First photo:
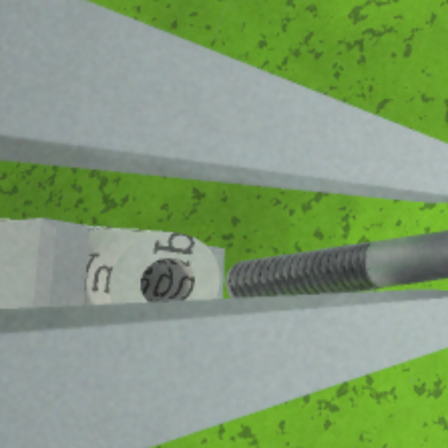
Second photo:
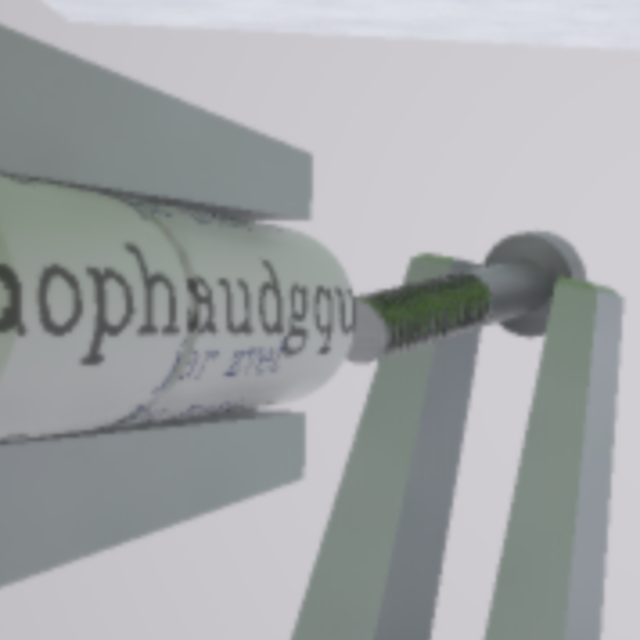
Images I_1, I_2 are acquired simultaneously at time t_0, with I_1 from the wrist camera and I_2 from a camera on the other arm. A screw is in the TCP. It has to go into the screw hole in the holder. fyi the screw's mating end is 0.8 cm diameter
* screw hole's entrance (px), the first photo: (168, 282)
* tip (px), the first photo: (244, 284)
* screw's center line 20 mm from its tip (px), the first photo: (358, 267)
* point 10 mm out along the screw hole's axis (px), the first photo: (210, 287)
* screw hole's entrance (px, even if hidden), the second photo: (269, 315)
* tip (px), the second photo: (356, 331)
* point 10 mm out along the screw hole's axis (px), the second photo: (313, 316)
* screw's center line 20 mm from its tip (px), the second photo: (450, 305)
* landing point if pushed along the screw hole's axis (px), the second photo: (278, 331)
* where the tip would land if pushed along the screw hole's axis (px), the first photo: (160, 276)

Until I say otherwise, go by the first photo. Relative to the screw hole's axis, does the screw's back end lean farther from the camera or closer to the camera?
farther

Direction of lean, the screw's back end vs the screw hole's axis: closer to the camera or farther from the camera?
farther

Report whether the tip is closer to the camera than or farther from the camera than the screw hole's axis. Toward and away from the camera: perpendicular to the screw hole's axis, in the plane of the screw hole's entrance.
closer

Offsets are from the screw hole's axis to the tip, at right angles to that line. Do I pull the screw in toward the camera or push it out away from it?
Push it out away from the camera, 2 mm.

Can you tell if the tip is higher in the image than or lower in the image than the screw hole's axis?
higher

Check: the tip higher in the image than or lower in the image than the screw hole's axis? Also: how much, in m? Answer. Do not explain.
0.001 m higher

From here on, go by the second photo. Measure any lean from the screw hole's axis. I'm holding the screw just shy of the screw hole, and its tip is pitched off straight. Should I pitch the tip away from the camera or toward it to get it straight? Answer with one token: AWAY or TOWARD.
TOWARD

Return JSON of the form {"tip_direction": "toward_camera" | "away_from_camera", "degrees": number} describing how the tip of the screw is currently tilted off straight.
{"tip_direction": "away_from_camera", "degrees": 14.1}
